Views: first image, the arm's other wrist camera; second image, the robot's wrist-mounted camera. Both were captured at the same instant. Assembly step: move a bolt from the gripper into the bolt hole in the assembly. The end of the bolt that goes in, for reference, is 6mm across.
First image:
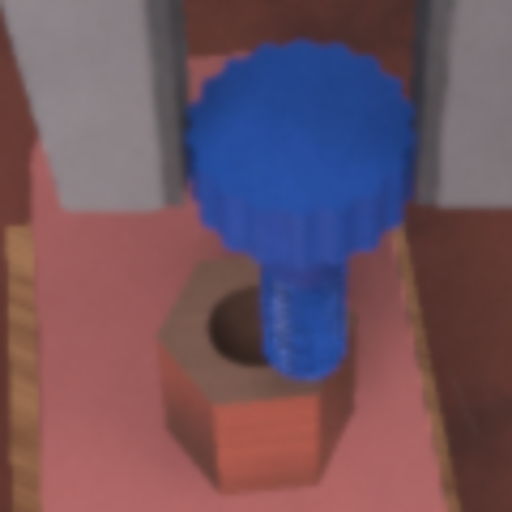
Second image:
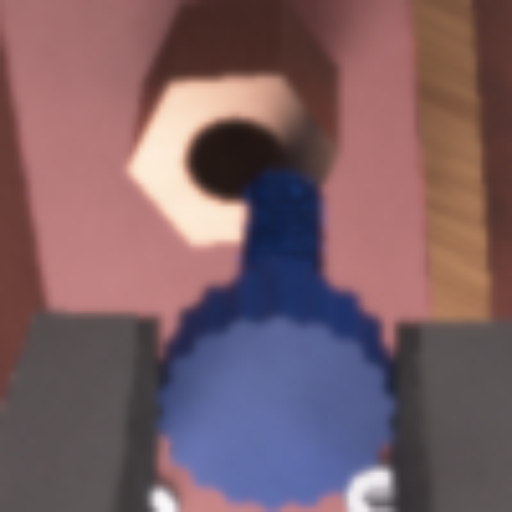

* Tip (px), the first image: (305, 347)
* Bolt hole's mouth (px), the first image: (256, 326)
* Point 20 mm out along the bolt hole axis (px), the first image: (249, 149)
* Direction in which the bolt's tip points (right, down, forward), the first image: [0.04, 0.64, 0.77]
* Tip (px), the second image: (284, 203)
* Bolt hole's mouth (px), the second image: (234, 161)
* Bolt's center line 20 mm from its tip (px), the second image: (277, 373)
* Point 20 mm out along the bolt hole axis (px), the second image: (224, 325)
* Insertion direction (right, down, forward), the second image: [-0.02, -0.44, 0.90]
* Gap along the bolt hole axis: 1.1 mm
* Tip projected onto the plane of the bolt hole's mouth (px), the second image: (284, 195)
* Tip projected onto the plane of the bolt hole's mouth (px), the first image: (305, 356)

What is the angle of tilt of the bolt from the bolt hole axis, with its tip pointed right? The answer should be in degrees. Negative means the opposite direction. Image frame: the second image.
1

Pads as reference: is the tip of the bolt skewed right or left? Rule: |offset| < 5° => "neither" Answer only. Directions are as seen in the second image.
neither

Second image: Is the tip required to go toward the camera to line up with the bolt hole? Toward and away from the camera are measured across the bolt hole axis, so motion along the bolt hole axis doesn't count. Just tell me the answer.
Yes
